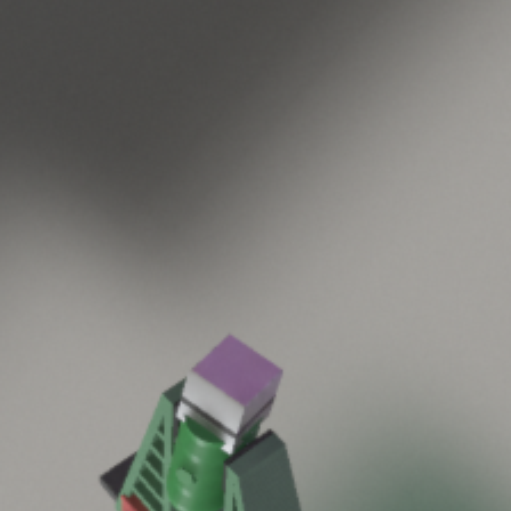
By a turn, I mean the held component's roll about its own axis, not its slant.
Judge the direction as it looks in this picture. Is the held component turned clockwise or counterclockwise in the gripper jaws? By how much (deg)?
14.5 deg counterclockwise
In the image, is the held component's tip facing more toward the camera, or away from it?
toward
